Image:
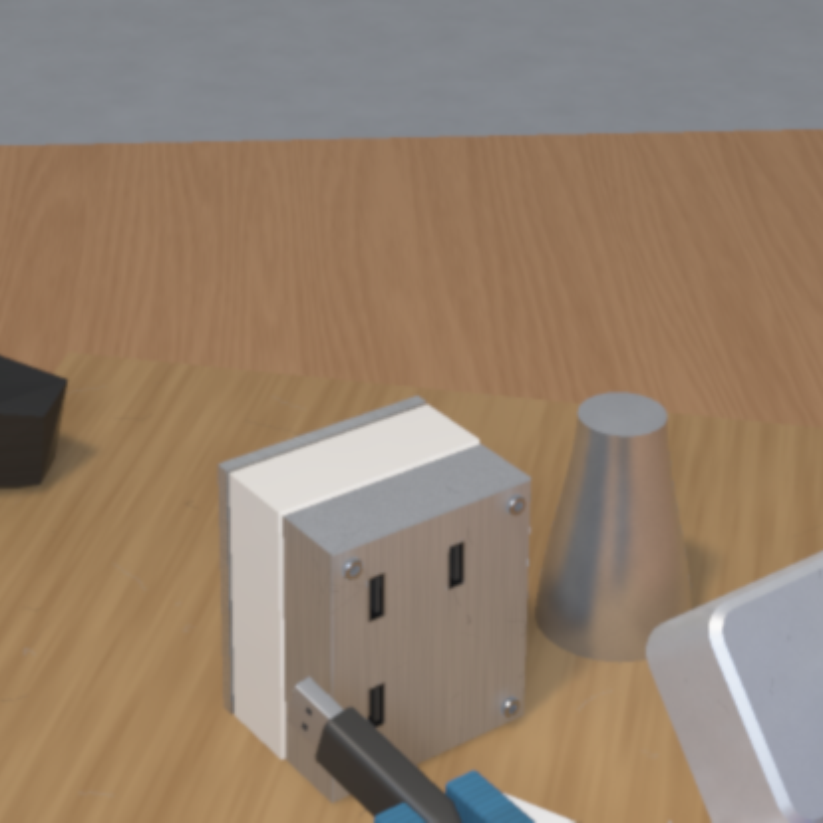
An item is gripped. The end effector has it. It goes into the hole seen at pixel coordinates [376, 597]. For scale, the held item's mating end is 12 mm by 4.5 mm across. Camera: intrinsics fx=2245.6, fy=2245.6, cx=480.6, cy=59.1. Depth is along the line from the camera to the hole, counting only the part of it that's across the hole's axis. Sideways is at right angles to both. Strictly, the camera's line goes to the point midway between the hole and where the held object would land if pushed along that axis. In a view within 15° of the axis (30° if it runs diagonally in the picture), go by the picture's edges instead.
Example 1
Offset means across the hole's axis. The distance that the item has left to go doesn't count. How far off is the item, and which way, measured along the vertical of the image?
29 mm toward the bottom
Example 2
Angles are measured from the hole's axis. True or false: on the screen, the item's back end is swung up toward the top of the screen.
False
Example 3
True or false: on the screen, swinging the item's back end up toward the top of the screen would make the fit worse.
False
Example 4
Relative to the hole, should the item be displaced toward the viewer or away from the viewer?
Away from the viewer
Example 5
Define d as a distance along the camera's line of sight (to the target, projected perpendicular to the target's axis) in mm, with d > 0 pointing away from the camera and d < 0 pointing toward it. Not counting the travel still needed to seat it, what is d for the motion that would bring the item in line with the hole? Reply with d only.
20
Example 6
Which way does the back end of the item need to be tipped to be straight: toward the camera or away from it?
The back end needs to be tipped toward the camera.
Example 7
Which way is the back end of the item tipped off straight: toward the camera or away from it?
The back end is tipped away from the camera.
